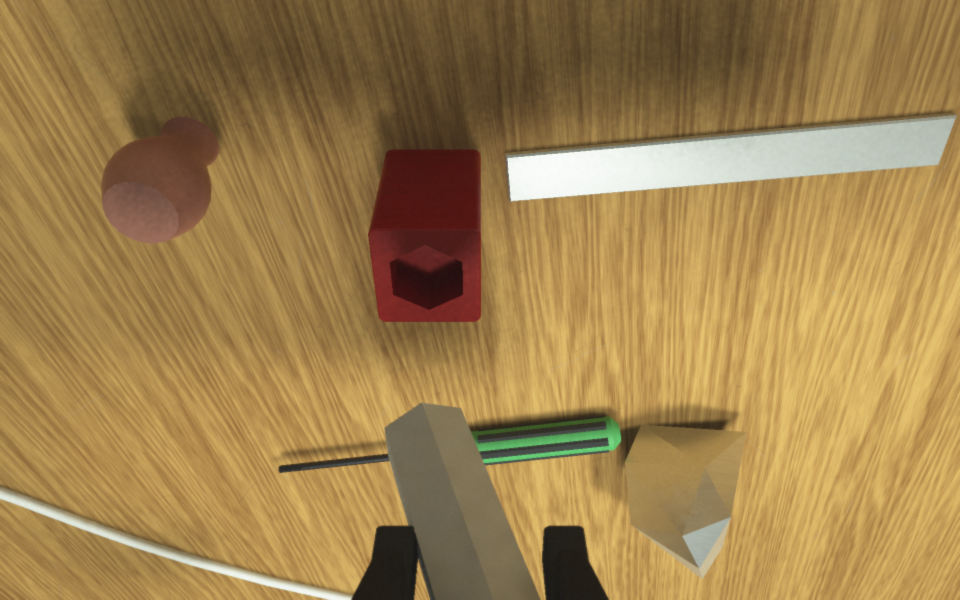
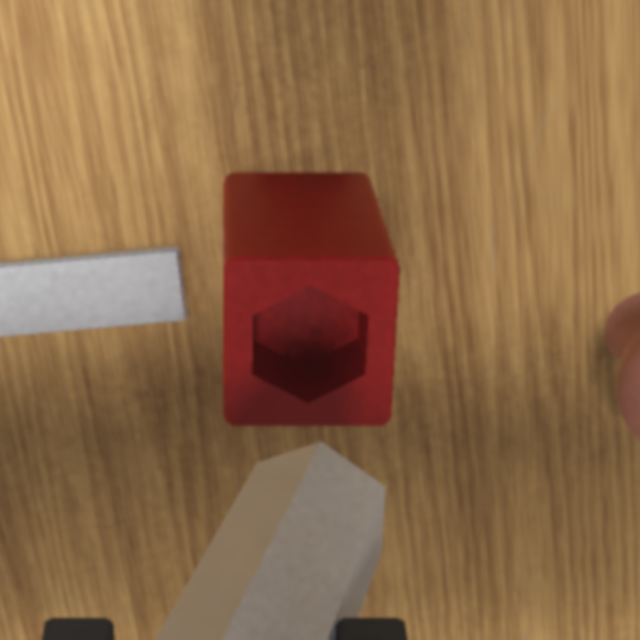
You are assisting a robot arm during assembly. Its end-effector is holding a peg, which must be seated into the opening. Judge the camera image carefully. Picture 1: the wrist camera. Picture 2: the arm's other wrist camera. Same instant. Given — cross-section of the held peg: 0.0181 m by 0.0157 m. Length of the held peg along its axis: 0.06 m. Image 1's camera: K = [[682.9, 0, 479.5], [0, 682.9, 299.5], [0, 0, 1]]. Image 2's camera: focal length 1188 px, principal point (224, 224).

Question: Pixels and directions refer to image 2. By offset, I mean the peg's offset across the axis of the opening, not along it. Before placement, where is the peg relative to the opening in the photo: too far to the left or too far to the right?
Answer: It's too far to the left.
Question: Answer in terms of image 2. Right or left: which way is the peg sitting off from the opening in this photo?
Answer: left
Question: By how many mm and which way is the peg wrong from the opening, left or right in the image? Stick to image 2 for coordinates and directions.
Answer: 1.3 mm left
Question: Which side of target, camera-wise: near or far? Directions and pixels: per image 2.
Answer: Near.
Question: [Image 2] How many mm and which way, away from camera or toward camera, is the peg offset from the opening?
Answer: 2.7 mm toward the camera.
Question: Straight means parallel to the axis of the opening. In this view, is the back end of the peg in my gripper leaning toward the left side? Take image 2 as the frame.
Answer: Yes
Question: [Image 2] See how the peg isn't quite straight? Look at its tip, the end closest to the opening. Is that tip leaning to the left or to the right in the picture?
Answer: Right
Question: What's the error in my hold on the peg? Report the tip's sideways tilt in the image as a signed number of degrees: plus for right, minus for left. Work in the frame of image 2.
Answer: 19°
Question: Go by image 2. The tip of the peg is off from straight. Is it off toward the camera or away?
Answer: away
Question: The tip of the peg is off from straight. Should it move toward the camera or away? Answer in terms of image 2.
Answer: toward
